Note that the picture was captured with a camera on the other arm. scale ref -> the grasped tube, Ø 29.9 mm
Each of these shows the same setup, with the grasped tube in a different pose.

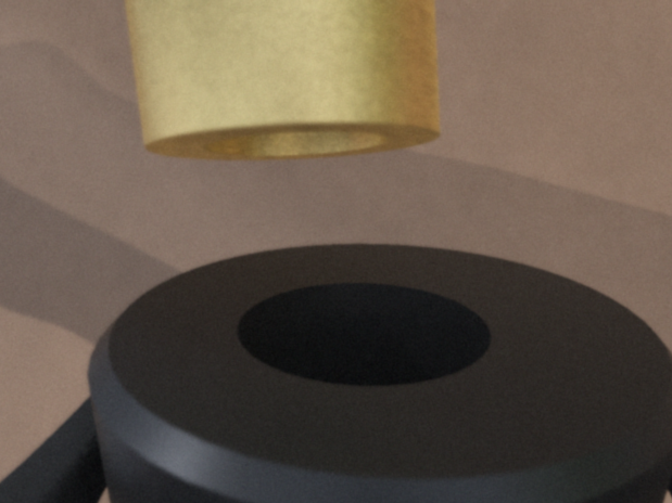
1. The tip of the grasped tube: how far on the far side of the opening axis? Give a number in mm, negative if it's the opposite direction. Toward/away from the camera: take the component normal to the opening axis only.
-0.5
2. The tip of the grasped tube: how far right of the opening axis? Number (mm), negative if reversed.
-7.8
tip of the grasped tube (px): (297, 145)
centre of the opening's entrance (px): (365, 324)
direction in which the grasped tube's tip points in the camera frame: [0.06, 0.98, 0.19]
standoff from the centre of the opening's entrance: 20.6 mm

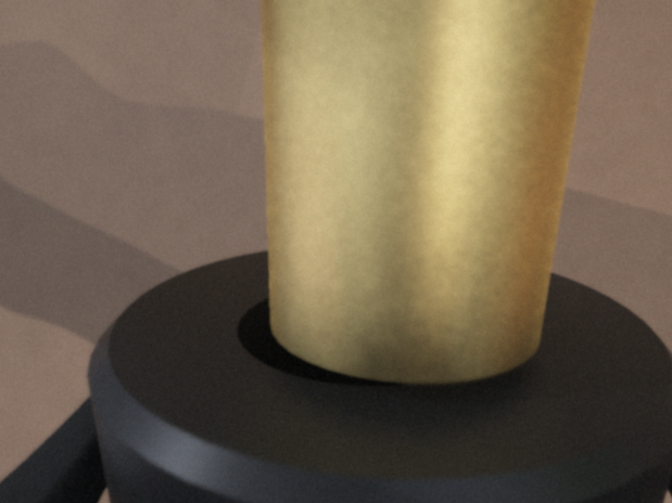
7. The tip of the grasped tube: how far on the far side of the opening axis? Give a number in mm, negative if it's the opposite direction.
-3.9
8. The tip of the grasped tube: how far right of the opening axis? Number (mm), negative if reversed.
+4.6
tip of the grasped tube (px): (404, 321)
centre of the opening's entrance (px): (365, 324)
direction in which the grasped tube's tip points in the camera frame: [-0.05, 0.92, 0.38]
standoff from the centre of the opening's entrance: 2.3 mm

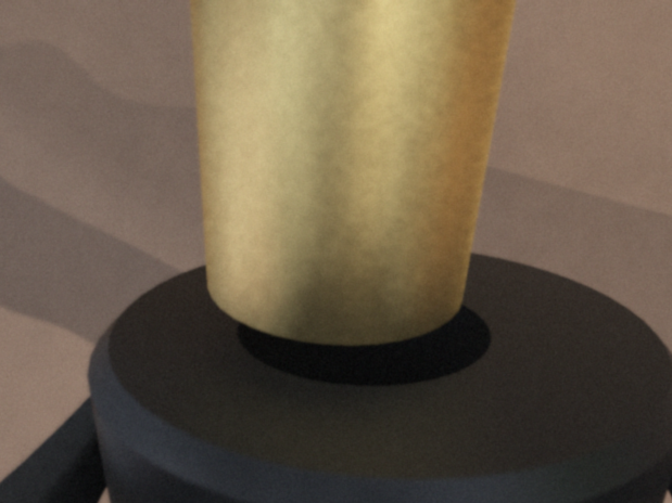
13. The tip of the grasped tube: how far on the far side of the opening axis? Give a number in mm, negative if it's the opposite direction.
+1.4
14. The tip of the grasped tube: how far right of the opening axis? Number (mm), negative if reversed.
-3.4
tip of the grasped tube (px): (337, 279)
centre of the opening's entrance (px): (365, 324)
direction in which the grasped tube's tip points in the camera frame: [-0.10, 0.87, 0.49]
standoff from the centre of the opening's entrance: 5.1 mm

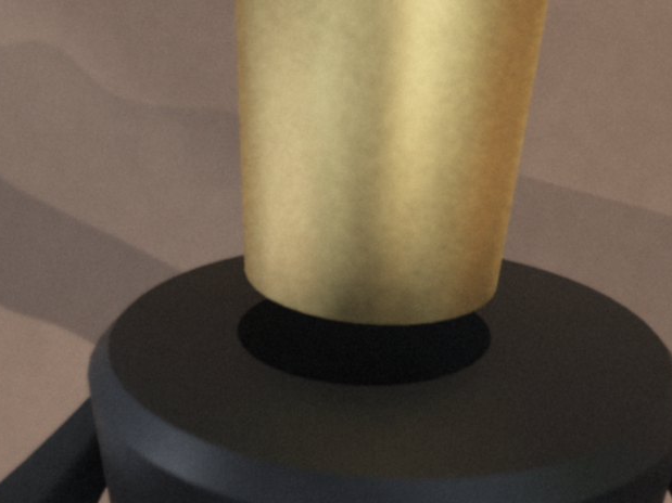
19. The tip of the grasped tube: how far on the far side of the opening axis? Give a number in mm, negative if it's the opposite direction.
+2.4
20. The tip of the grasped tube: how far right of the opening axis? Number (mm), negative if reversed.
+0.6
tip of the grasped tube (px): (372, 268)
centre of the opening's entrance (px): (365, 324)
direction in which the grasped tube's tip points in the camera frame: [-0.08, 0.89, 0.45]
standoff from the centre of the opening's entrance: 6.4 mm

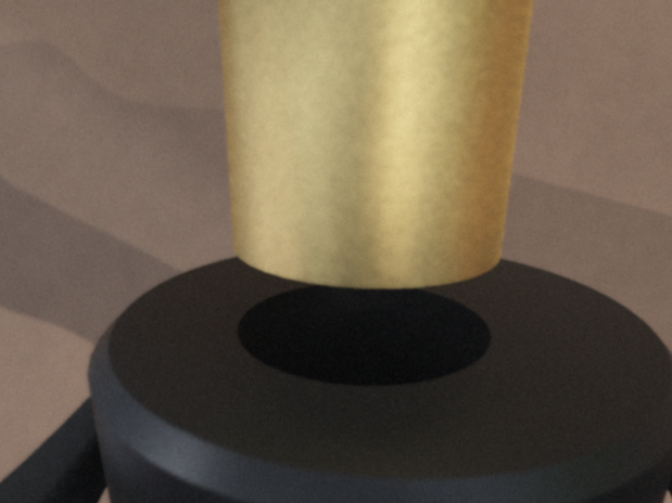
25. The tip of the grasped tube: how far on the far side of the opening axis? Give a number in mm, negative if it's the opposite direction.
0.0
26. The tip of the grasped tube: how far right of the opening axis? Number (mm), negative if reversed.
0.0
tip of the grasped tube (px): (368, 243)
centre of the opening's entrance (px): (365, 324)
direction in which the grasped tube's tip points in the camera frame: [-0.05, 0.92, 0.40]
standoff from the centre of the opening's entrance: 10.0 mm

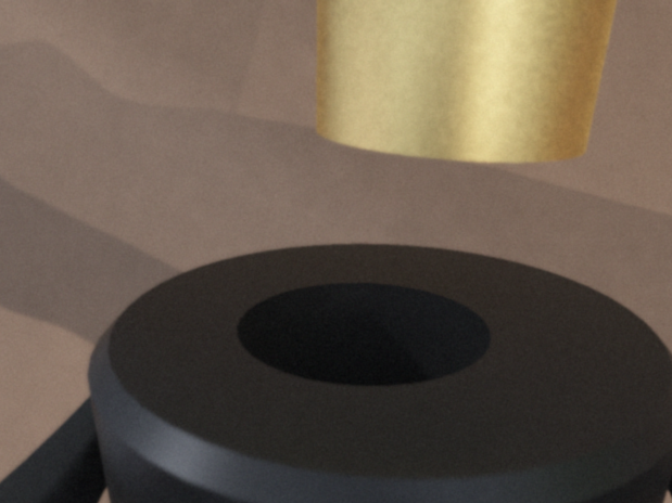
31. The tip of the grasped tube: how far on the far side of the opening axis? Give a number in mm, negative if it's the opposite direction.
+4.6
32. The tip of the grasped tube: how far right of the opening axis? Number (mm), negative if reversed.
+8.4
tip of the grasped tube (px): (448, 137)
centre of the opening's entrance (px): (365, 324)
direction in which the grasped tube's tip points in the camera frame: [-0.06, 0.90, 0.44]
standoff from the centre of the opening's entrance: 21.7 mm

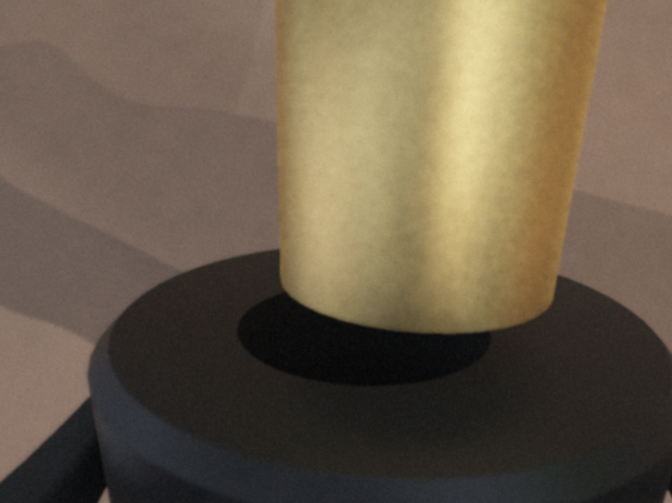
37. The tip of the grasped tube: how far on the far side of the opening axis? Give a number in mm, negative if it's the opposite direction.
-2.7
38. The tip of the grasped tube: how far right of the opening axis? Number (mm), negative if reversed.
+5.6
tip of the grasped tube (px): (416, 277)
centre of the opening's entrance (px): (365, 324)
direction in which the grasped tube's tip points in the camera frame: [-0.05, 0.91, 0.40]
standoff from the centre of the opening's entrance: 7.2 mm

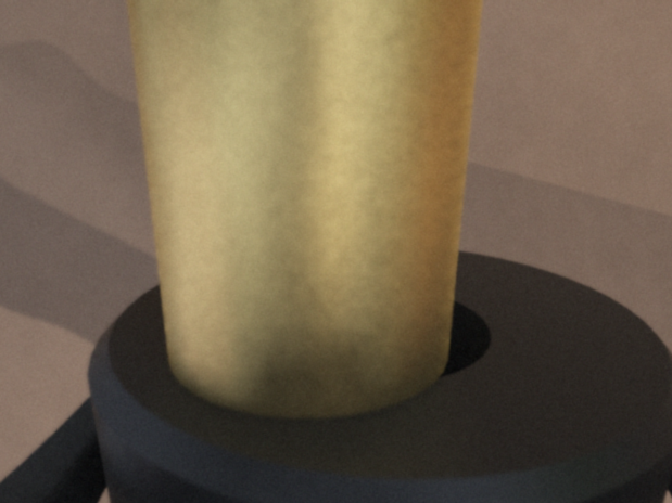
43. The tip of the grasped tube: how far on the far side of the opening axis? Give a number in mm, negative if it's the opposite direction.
-6.1
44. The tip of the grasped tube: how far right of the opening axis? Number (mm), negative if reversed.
-6.1
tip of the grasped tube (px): (312, 344)
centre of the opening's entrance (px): (365, 324)
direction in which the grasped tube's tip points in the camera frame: [-0.05, 0.92, 0.40]
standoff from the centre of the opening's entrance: 0.1 mm
